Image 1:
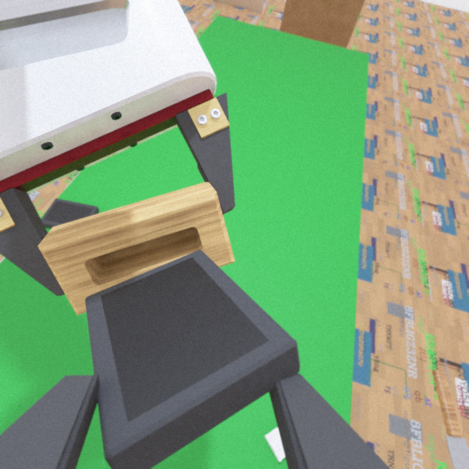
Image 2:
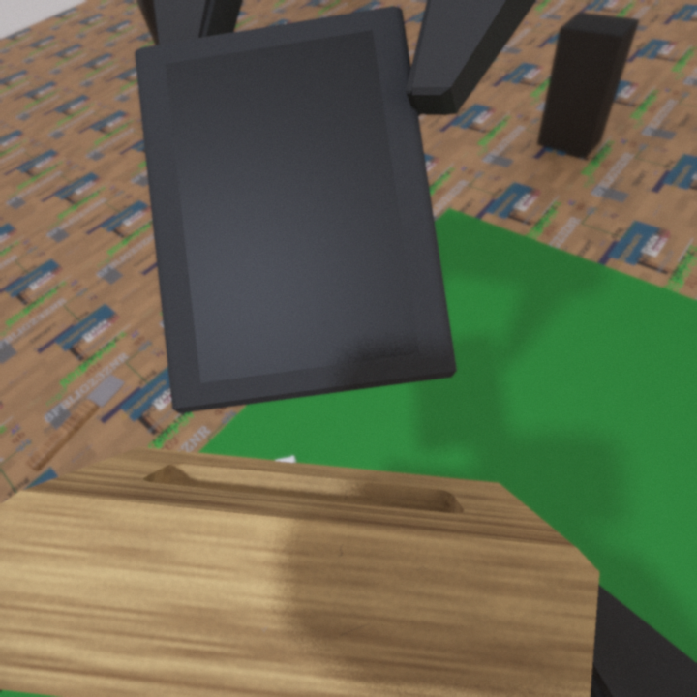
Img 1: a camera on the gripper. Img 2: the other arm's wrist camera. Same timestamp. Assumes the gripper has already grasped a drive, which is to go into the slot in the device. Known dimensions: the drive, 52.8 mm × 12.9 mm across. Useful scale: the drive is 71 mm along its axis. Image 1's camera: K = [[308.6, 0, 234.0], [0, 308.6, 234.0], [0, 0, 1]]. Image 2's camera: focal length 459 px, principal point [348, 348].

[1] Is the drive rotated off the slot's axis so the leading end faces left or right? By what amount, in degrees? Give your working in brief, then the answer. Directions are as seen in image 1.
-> Leading end at [150, 282]
50 mm back along its center line: [189, 354]
If it were straight, that would be at [151, 368]
The difference has a component of 37.8 px right
At about 3.38 px/mm, that's 37.8 / 3.38 = 11.2 mm
Its back end leans asin(11.2 / 50) = 13° that way, so its leading end points left
Answer: Left, 13°
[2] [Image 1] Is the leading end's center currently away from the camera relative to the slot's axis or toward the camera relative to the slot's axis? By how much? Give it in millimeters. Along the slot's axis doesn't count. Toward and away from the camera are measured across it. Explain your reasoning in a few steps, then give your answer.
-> Image 1: leading end at [150, 282], slot at [146, 256]
Image 2: leading end at [316, 394], slot at [306, 486]
Let g be the gap along the axis, d the offset away from image 1's camera, and s the offset to the right in image 1
s ≈ 2.1 mm
In image 1 it looks 11.8 mm out along the axis: 0.43 g + 0.9 d - 0.01 s = 11.8
In image 2 it looks 17.0 mm out along the axis: 0.97 g + 0.24 d + 0.11 s = 17.0
Solving: g = 15.9 mm, d = 5.5 mm
Answer: Away, 5.5 mm
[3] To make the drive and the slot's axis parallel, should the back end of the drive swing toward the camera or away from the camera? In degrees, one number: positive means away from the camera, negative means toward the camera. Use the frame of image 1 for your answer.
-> 3
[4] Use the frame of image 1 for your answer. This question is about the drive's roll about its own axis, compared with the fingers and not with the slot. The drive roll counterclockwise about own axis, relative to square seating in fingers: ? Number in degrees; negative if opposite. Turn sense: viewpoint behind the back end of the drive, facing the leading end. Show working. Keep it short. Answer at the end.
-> Across its leading end, its midline runs from [92, 307] to [202, 260]
Square in the fingers, that would run from [87, 290] to [203, 275]
So it's rolled about 19° counterclockwise
Answer: 19
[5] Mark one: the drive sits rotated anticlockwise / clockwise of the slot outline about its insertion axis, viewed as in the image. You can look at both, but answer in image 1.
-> clockwise
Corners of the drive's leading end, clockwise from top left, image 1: [87, 297], [199, 250], [205, 269], [97, 317]
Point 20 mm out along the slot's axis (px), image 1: [145, 276]
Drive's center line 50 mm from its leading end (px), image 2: [284, 146]
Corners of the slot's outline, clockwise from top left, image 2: [137, 481], [172, 462], [449, 490], [467, 514]
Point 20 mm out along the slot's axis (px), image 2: [317, 374]
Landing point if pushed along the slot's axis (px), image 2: [308, 478]
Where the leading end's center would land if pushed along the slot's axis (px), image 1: [150, 265]
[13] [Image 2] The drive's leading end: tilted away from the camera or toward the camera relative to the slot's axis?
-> Toward
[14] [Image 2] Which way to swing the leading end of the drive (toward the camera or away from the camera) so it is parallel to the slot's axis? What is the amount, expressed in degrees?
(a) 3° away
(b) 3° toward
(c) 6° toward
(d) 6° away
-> a
